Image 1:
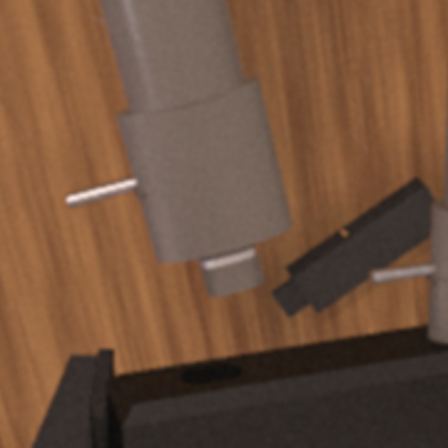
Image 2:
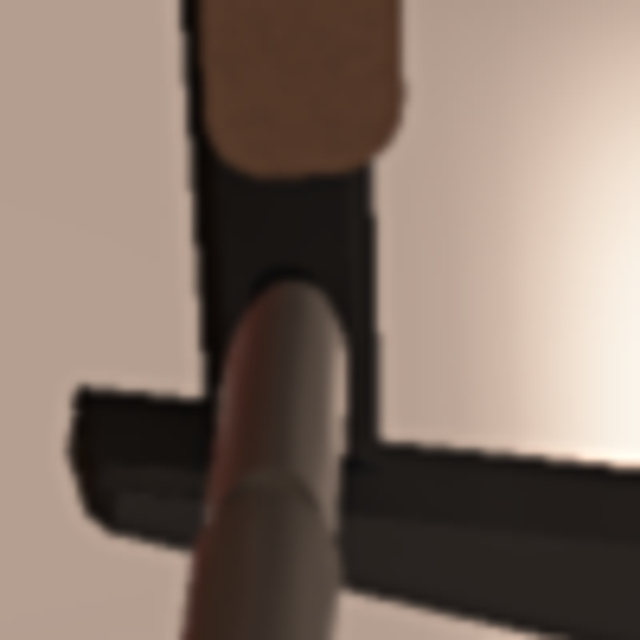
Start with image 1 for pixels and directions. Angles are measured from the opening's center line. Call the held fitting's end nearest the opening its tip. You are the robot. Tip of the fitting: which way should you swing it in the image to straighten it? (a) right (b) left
b

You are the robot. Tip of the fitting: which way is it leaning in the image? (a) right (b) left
a

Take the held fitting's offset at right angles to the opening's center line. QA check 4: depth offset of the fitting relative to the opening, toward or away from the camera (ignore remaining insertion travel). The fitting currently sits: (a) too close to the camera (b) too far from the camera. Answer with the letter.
b

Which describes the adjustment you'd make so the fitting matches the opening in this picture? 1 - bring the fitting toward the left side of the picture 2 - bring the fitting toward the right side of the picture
1

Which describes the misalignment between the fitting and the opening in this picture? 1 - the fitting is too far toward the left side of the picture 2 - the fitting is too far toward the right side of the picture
2

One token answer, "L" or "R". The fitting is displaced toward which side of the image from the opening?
R

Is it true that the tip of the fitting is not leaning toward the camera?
No

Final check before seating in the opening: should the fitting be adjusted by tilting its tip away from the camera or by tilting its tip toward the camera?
It should be adjusted by tilting its tip 4° away from the camera.

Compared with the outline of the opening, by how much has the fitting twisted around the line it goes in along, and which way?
Clockwise, 7°.

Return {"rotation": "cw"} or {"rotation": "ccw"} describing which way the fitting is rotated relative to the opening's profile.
{"rotation": "cw"}

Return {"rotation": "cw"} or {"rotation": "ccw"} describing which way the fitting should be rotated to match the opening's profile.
{"rotation": "ccw"}
